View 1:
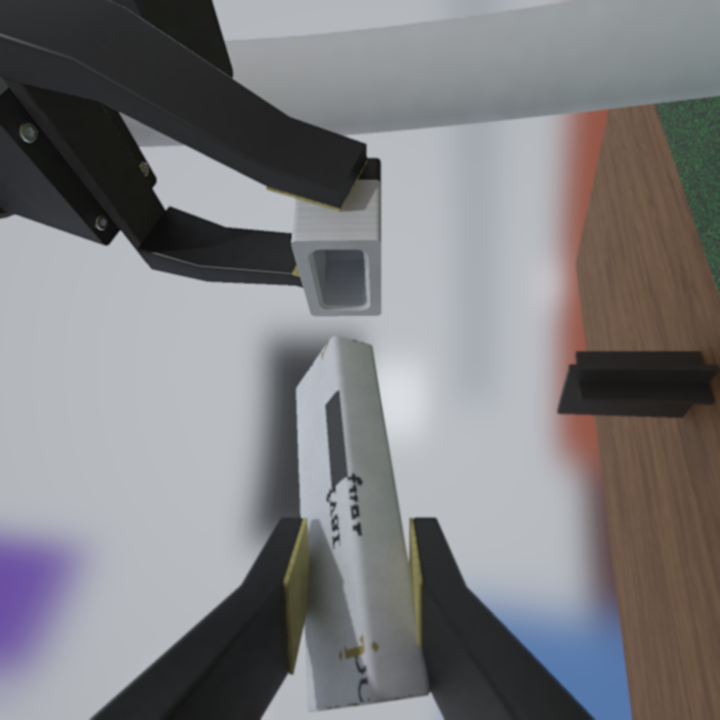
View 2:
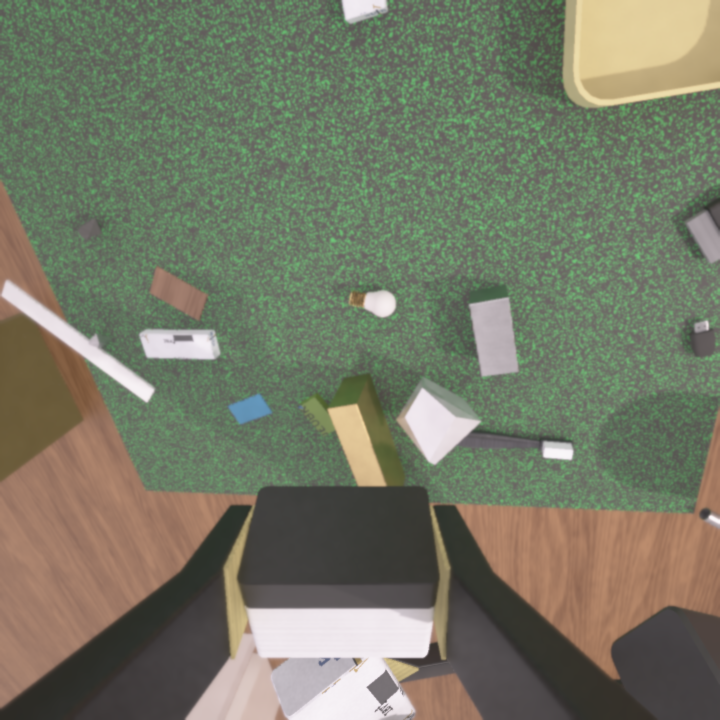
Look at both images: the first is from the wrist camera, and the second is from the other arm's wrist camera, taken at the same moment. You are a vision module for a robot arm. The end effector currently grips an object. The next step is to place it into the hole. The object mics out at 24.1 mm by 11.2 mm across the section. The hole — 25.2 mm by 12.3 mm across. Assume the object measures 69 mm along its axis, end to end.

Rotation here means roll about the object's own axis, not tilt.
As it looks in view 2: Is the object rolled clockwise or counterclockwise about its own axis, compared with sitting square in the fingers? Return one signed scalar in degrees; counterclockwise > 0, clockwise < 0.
30

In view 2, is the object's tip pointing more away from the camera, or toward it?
toward
